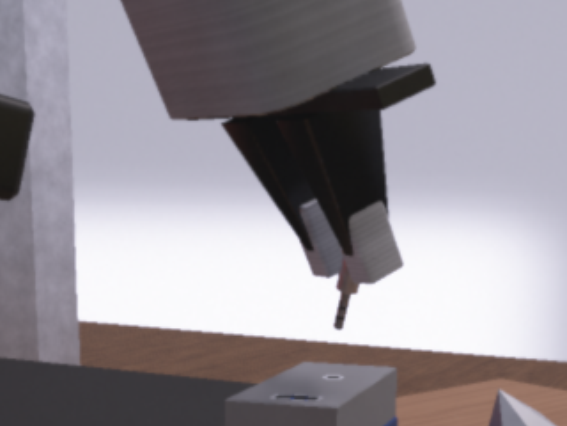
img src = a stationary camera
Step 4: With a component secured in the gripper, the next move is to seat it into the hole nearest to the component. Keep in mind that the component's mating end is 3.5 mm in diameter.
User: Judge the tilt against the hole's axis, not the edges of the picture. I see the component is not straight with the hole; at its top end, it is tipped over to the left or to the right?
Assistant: It is tipped to the right.
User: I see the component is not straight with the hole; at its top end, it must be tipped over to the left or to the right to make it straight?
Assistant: It must be tipped to the left.
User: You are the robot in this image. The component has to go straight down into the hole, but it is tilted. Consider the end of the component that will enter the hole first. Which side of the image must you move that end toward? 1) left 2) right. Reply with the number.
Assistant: 2
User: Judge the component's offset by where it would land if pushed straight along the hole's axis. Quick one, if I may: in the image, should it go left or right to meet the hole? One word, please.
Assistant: left
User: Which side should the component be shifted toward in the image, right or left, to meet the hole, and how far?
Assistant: Left, 1.4 mm
